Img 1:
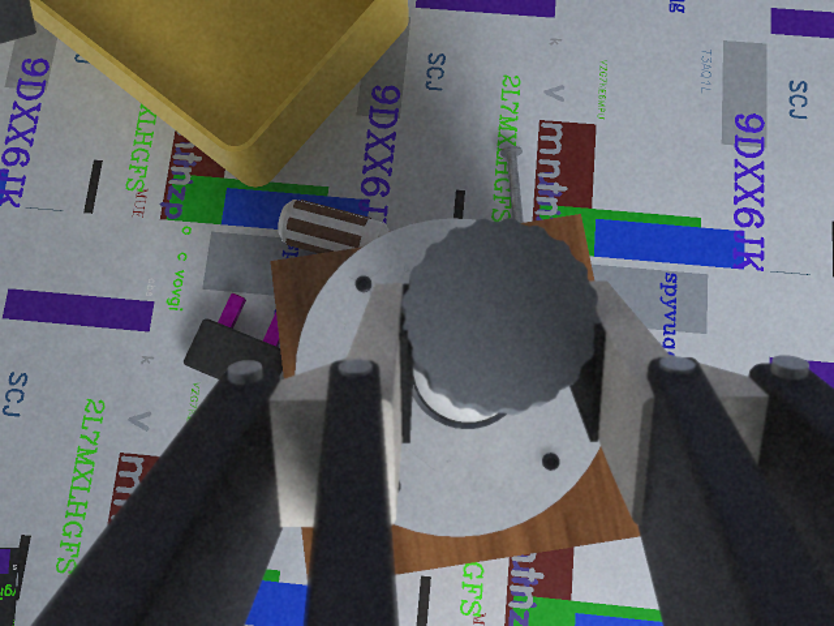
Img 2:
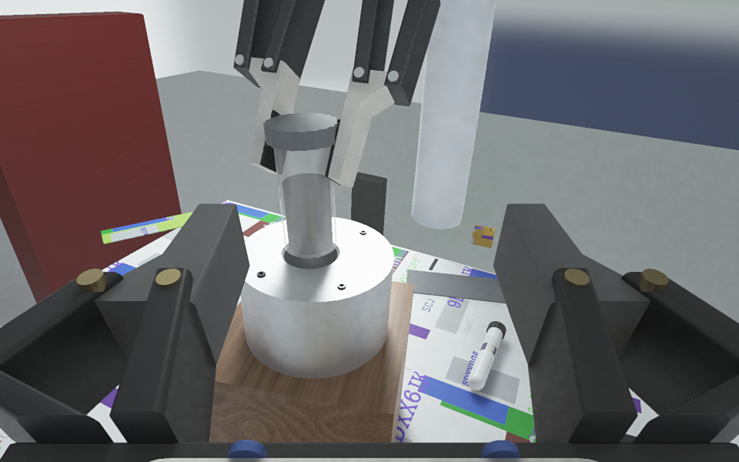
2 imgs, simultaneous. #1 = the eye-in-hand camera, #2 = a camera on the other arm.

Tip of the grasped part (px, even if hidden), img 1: (467, 368)
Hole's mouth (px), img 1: (466, 368)
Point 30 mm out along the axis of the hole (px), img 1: (472, 347)
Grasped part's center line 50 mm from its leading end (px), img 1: (491, 327)
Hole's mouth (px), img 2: (310, 252)
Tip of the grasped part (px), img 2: (311, 245)
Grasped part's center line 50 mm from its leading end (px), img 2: (303, 150)
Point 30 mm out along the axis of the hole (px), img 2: (309, 198)
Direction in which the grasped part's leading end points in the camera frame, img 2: [0.00, 0.88, 0.48]
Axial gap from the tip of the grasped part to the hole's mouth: 3.4 mm
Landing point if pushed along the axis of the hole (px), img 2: (311, 251)
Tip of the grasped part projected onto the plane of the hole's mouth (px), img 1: (466, 370)
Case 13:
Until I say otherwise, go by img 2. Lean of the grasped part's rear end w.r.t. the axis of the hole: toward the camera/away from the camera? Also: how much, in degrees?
Away, 1°
